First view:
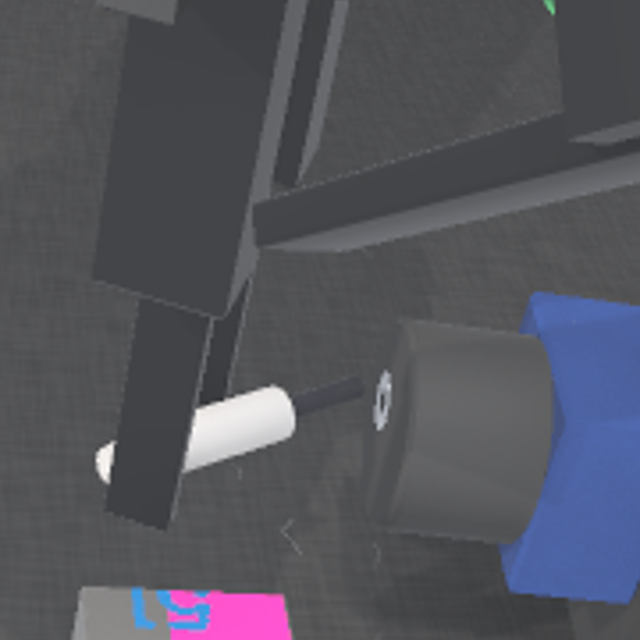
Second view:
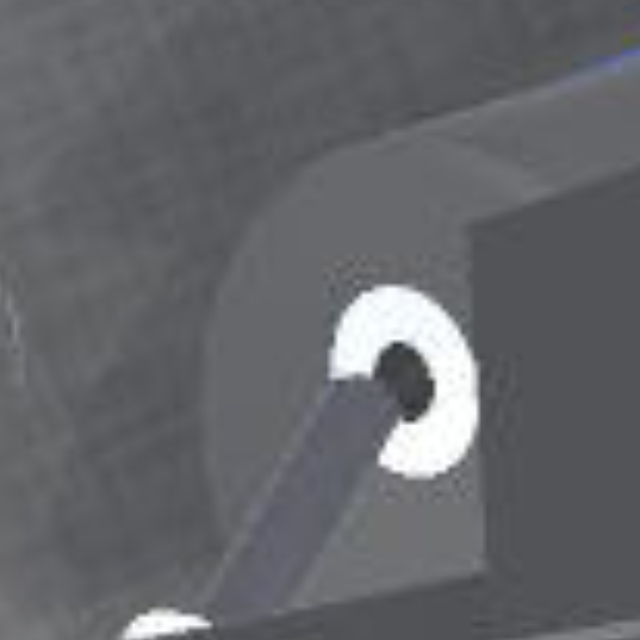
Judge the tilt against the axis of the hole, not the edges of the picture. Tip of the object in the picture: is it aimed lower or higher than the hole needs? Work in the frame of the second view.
higher
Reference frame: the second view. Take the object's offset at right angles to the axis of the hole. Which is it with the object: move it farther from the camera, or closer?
Move it farther from the camera, 2.4 mm.
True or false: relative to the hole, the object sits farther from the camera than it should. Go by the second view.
False
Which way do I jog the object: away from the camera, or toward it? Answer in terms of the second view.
away
